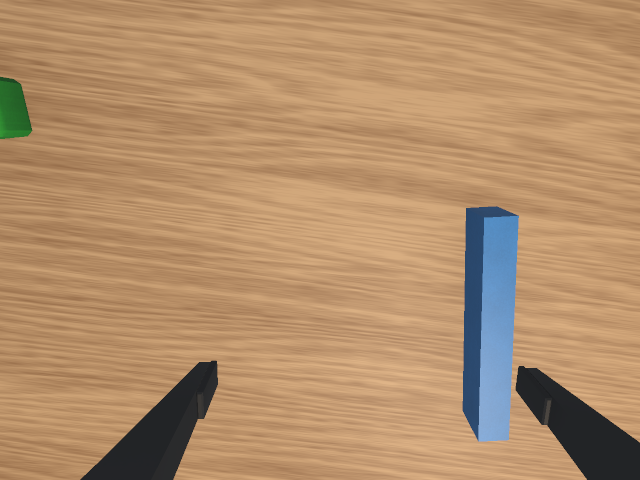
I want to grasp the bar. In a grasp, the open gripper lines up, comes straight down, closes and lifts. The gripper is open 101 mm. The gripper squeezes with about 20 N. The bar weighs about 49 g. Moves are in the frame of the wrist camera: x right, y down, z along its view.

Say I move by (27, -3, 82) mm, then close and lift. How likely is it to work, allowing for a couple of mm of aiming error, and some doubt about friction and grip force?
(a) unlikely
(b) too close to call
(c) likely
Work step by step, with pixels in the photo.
Open fingertips: (304, 320) and (498, 324)
Their height above the table: 19 mm
Way in: a finger hits the bar at (509, 323).
Answer: a
